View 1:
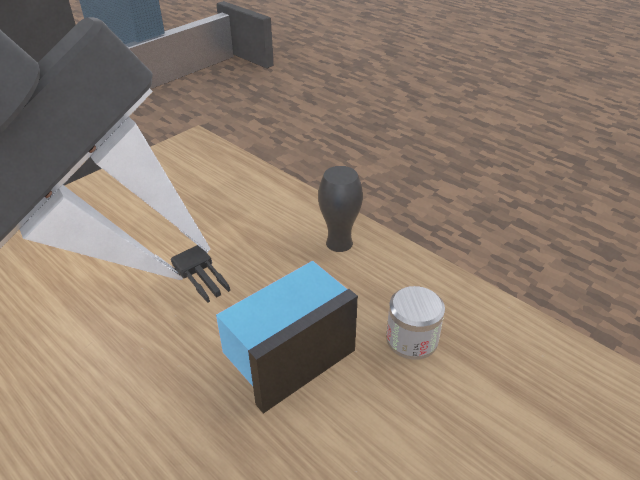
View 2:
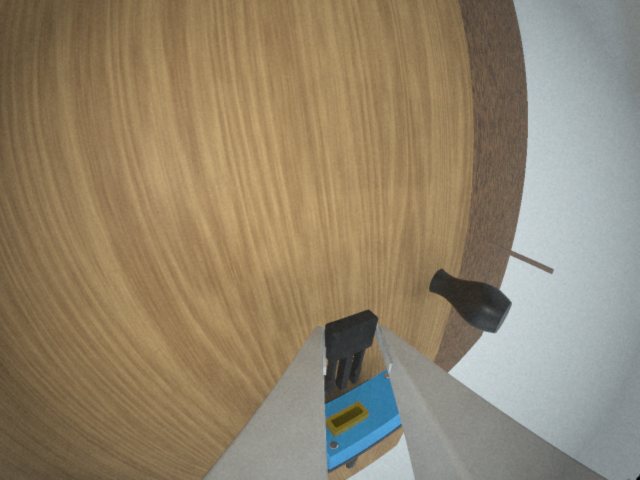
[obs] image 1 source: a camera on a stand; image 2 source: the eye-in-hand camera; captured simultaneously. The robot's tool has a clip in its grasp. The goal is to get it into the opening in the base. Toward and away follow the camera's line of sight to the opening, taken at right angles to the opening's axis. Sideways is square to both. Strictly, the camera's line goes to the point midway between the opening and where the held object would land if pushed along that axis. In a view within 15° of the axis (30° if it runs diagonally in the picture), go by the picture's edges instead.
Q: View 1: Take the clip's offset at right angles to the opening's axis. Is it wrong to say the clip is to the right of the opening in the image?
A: Yes
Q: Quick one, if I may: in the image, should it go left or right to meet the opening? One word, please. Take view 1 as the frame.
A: right
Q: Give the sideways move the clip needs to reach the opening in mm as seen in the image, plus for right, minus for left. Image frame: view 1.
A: +4.4 mm
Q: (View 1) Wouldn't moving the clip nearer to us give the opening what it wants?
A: Yes
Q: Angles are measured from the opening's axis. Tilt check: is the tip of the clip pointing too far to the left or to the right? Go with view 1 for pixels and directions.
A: left
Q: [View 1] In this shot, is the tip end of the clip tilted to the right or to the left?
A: It's tilted to the left.
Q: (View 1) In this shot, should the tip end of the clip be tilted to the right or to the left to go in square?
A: It should be tilted to the right.
